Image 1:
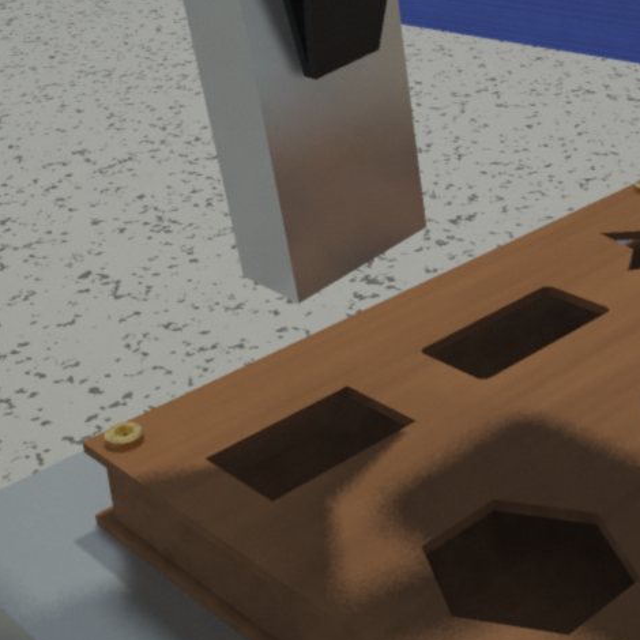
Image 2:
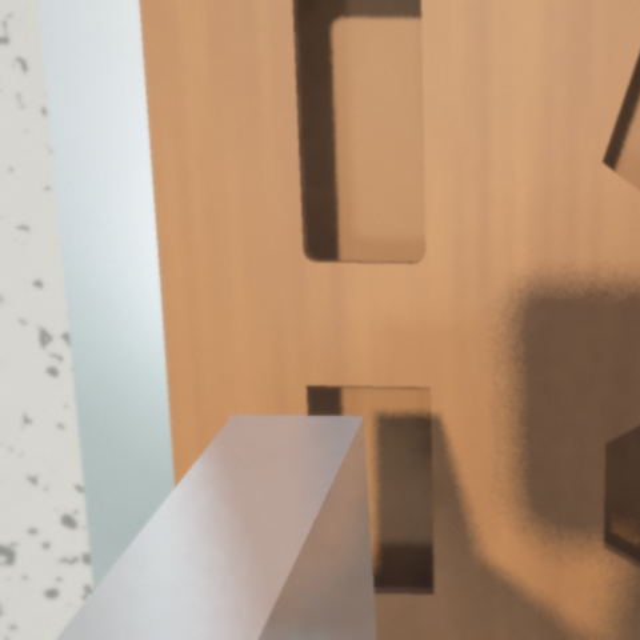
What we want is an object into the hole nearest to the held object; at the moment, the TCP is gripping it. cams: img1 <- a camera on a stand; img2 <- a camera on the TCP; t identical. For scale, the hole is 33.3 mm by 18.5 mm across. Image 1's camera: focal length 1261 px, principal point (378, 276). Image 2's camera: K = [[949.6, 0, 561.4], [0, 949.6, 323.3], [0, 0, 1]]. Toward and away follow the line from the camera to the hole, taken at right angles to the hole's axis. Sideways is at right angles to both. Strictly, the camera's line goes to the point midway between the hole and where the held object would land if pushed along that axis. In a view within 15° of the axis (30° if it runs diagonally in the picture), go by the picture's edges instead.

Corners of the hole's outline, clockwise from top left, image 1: (204, 458), (347, 385), (416, 420), (272, 501)
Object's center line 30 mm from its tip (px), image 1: (308, 88)
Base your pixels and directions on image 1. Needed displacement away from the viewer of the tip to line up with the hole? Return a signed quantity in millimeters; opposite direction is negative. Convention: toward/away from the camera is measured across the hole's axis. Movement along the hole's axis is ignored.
-5
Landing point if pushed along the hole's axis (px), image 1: (348, 420)
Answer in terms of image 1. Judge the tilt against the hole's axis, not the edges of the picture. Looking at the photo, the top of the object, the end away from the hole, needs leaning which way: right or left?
right
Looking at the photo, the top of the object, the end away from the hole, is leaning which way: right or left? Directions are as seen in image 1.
left
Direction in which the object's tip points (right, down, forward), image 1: [0.13, 0.85, 0.52]
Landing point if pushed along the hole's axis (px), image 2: (369, 439)
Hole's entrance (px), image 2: (371, 492)
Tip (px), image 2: (308, 530)
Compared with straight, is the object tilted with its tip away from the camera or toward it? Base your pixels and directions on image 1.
It's tilted with its tip away from the camera.
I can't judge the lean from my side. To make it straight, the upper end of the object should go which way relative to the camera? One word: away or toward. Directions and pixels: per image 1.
away
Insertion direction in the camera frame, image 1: [0.05, 0.90, 0.43]
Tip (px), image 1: (336, 251)
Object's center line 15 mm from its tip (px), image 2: (270, 609)
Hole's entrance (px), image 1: (312, 439)
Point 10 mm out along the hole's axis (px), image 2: (356, 518)
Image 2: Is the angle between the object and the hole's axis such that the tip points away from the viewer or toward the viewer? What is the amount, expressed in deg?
Toward, 6°
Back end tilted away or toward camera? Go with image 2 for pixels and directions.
away
